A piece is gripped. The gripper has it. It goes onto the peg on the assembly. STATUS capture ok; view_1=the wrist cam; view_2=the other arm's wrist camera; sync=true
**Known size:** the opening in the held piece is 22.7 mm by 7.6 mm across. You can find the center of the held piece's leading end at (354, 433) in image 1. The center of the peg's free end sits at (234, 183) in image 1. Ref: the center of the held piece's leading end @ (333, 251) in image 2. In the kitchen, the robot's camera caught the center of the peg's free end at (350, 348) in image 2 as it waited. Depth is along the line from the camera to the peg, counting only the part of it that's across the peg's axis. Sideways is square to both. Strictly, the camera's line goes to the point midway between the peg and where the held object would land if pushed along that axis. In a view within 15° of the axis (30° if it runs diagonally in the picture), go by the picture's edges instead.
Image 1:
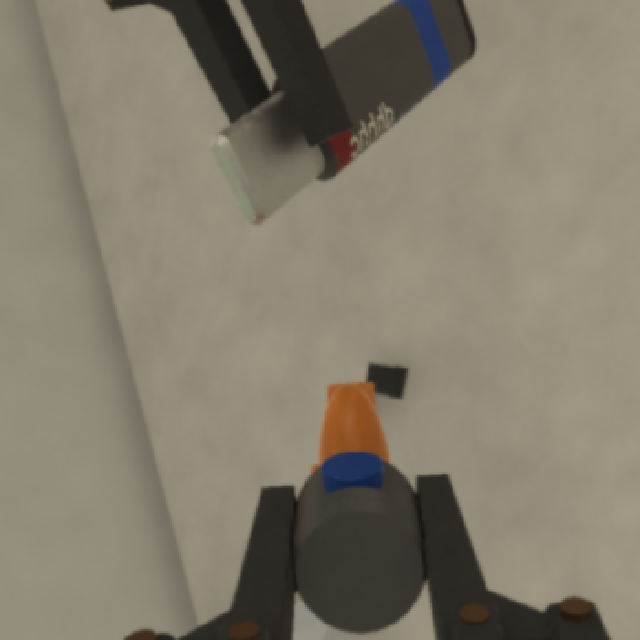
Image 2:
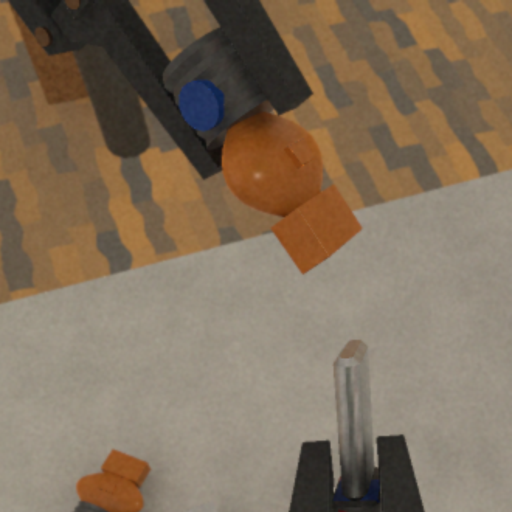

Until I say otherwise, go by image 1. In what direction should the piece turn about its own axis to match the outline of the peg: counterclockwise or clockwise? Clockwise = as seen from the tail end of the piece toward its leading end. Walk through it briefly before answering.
Across its leading end, its midline runs from (332, 435) to (377, 431)
Matched to the peg, that would run from (334, 441) to (375, 425)
So it's rolled about 19° clockwise
Final answer: Counterclockwise
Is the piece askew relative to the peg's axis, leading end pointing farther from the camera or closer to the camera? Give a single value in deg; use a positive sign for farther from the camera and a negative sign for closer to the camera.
30
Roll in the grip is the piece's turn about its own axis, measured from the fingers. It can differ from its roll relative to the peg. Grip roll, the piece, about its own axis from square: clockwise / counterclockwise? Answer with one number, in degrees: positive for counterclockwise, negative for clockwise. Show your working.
Across its leading end, its midline runs from (332, 435) to (377, 431)
Square in the fingers, that would run from (332, 435) to (377, 431)
So it's rolled about 0°
Final answer: 0
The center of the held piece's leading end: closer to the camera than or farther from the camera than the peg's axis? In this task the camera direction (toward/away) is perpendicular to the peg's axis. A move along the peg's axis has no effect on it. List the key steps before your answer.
Image 1: leading end at (354, 433), peg at (234, 183)
Image 2: leading end at (333, 251), peg at (350, 348)
Let g be the gap along the axis, d the offset away from image 1's camera, and s the offset to the right in image 1
s ≈ 58.5 mm
In image 1 it looks 11.3 mm out along the axis: 0.66 g + 0.73 d - 0.15 s = 11.3
In image 2 it looks 27.8 mm out along the axis: 0.98 g + 0.06 d + 0.21 s = 27.8
Solving: g = 15.0 mm, d = 14.0 mm
Final answer: Farther
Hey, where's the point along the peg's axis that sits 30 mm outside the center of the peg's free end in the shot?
(155, 244)
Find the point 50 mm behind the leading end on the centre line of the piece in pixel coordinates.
(358, 543)
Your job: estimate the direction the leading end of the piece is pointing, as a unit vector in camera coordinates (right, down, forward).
[-0.04, -0.49, 0.87]
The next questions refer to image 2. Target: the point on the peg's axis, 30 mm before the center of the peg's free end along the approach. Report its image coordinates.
(342, 205)
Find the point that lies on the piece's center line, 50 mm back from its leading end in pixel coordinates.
(225, 89)
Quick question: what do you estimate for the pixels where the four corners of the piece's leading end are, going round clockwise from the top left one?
(301, 275), (337, 245), (363, 228), (329, 257)
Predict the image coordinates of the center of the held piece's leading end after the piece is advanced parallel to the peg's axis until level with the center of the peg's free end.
(337, 303)
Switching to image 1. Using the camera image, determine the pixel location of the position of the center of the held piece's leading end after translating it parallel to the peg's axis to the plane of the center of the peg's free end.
(381, 398)
